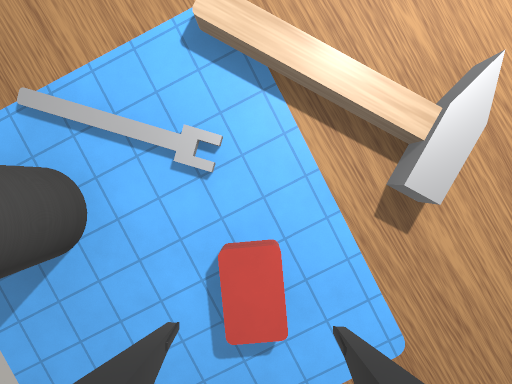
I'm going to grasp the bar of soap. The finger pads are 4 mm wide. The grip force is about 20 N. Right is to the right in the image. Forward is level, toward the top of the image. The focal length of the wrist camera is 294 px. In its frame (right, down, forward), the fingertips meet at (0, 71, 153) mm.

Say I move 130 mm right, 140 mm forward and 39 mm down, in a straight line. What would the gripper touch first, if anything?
Nothing

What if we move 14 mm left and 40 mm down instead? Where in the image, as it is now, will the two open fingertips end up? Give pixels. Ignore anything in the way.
(175, 295) and (296, 298)

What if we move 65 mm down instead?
(203, 282) and (311, 285)

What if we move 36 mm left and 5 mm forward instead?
(111, 316) and (264, 319)

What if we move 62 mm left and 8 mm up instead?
(51, 333) and (212, 337)

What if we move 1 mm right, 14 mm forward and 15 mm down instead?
(187, 288) and (327, 292)

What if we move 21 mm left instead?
(139, 325) and (292, 329)
